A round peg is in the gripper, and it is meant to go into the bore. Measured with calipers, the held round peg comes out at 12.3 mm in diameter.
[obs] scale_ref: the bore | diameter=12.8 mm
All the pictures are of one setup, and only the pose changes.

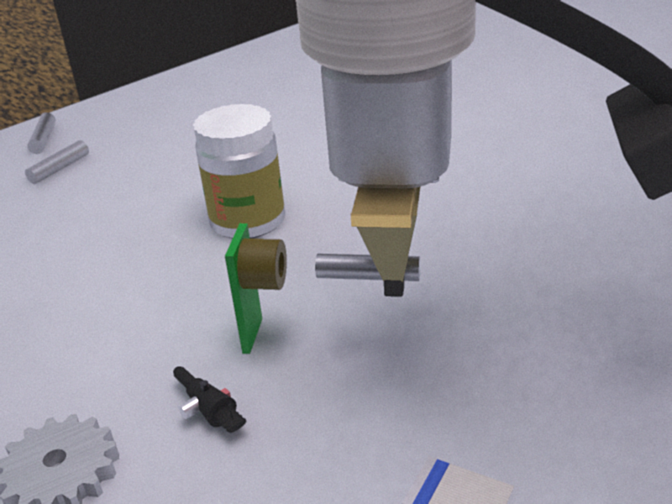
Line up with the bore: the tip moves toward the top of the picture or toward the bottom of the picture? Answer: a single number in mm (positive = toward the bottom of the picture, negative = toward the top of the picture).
0.0
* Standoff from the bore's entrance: 18.3 mm

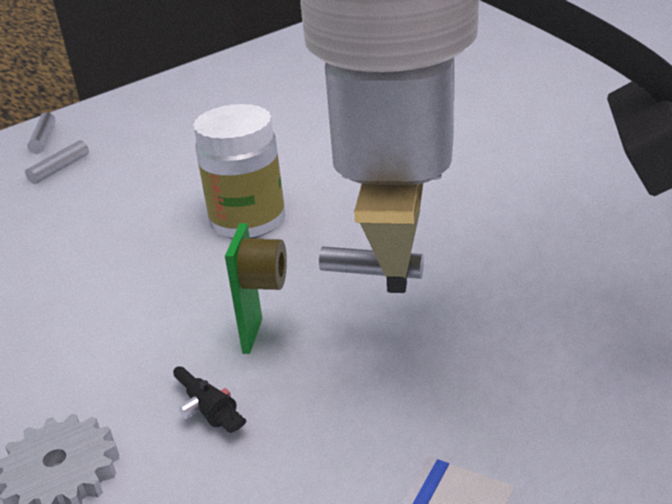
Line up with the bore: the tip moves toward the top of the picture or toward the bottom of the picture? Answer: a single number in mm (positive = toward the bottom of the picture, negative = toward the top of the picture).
3.7
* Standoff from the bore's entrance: 19.4 mm

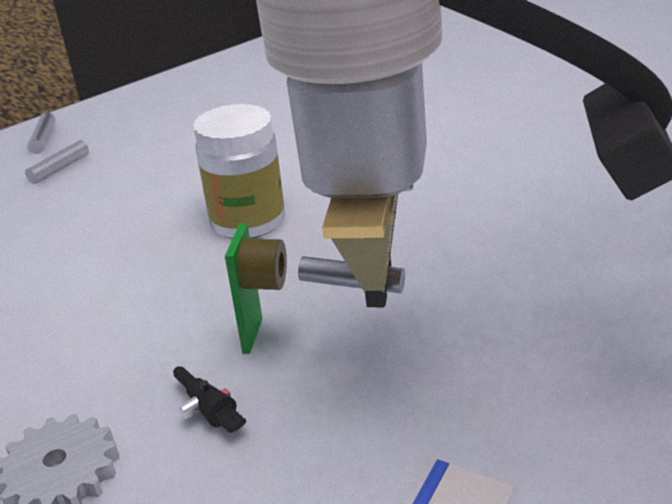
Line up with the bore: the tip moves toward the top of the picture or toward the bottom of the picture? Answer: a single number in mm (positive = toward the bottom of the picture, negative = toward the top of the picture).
-1.6
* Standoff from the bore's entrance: 11.4 mm

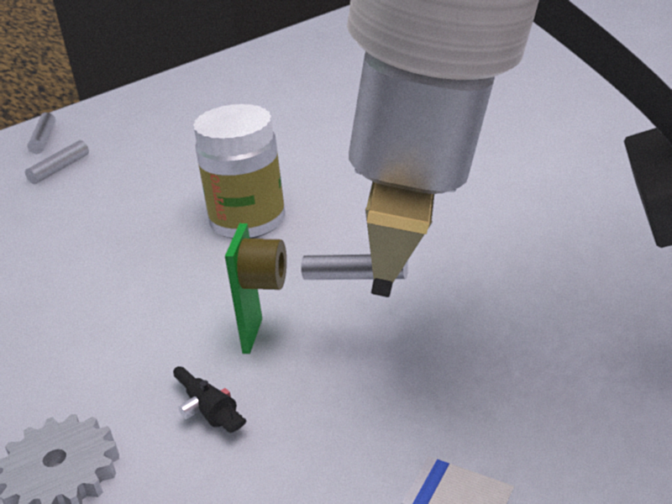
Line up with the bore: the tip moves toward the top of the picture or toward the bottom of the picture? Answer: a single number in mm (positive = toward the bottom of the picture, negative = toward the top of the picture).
-1.1
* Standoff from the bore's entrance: 12.3 mm

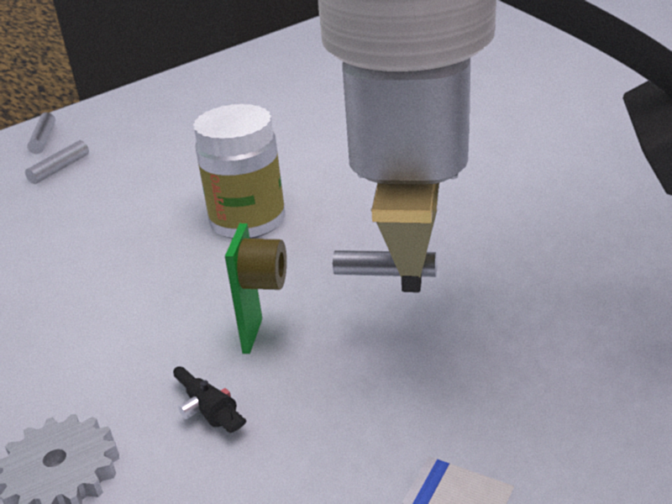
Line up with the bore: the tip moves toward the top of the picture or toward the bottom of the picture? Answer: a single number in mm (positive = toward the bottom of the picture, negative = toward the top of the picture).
1.9
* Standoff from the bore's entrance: 26.0 mm

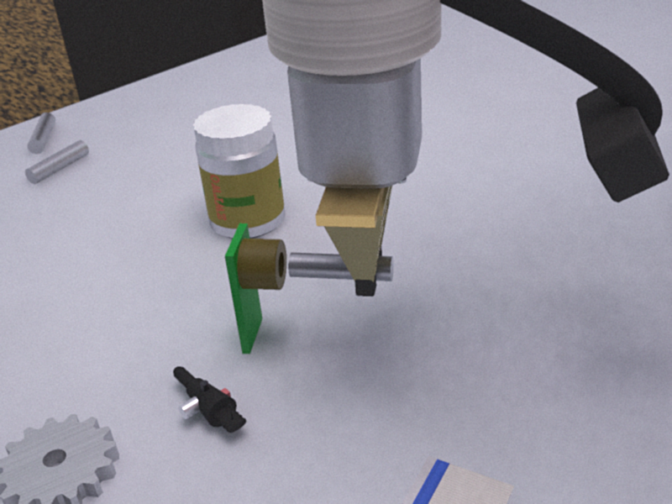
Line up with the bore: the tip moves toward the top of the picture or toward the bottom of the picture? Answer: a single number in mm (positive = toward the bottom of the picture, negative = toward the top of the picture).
0.2
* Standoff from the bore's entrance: 5.1 mm

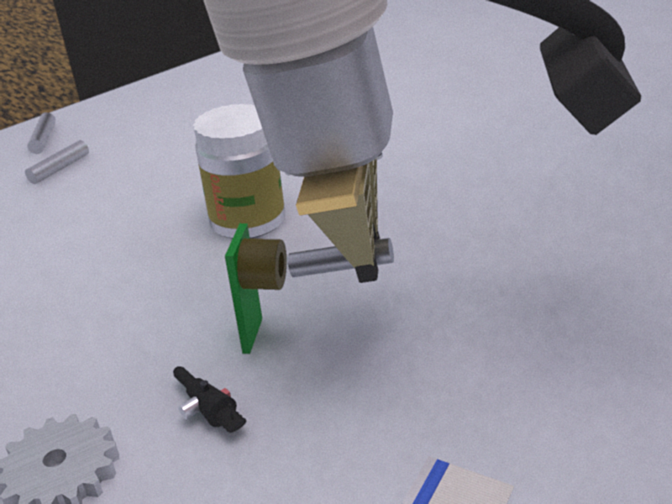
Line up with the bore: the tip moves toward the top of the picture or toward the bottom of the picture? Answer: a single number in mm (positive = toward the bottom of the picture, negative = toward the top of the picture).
-0.1
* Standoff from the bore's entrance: 5.6 mm
